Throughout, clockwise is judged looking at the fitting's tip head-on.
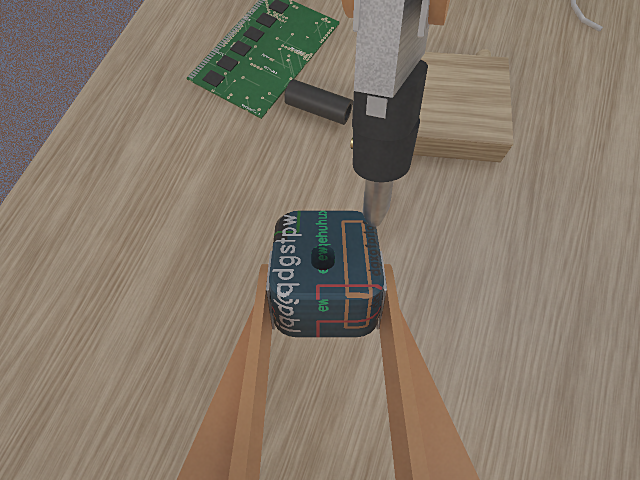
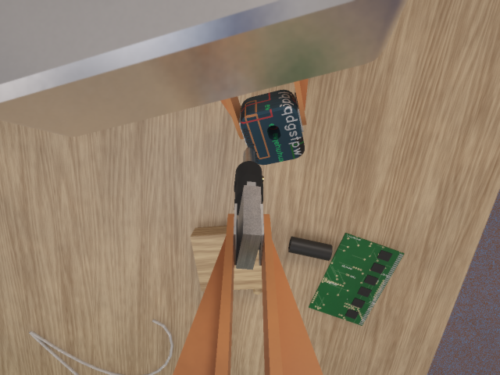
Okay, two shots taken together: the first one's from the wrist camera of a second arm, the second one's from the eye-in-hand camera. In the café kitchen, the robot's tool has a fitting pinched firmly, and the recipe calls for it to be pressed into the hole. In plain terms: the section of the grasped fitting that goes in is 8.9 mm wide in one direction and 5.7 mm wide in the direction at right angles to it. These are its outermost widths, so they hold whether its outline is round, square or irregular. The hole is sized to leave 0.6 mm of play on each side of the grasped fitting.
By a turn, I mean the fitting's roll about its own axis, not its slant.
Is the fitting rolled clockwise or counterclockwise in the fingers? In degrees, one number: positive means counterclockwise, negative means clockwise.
7
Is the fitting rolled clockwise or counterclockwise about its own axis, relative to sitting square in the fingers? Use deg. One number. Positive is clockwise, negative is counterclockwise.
-7
